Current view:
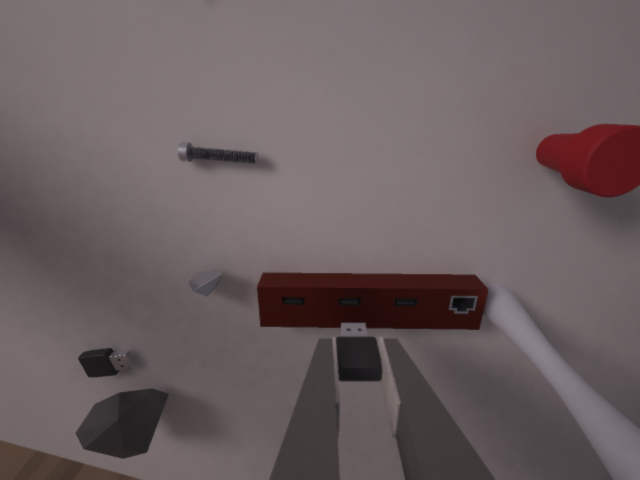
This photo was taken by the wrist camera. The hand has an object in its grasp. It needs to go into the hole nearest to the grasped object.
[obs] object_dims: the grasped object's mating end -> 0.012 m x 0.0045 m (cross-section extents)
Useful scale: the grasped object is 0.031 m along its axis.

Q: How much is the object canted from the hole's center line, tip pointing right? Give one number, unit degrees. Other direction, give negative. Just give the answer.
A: -1
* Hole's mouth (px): [349, 301]
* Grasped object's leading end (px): [352, 326]
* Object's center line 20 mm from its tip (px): [357, 354]
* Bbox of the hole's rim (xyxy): [338, 297, 360, 305]
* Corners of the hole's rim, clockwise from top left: [338, 297], [360, 298], [360, 305], [338, 305]

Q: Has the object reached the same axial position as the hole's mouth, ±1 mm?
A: No
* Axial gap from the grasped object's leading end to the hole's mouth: 20.6 mm
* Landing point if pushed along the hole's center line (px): [350, 302]
